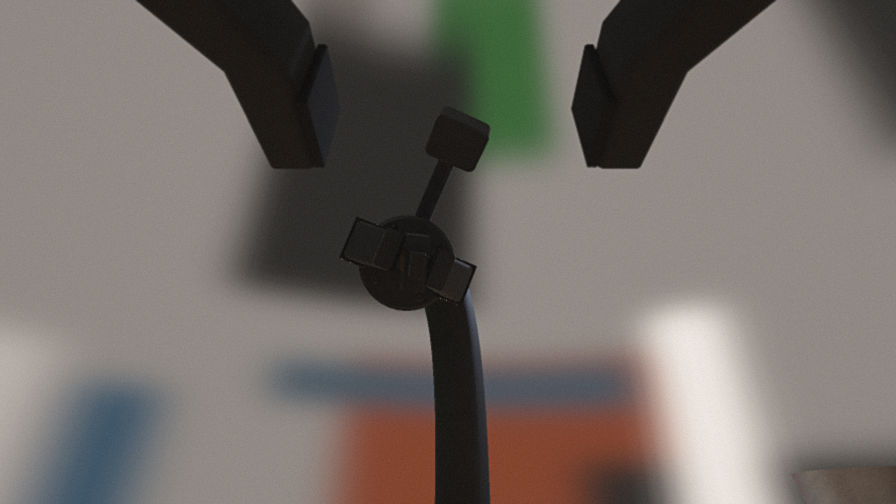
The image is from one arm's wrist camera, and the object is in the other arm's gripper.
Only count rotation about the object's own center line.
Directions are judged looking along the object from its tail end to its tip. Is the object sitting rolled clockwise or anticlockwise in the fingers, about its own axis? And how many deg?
Clockwise, 16°
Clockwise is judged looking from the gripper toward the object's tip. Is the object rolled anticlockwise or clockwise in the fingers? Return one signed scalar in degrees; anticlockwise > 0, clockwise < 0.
-16
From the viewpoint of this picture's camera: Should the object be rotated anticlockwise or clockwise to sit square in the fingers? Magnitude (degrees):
Clockwise, 16°
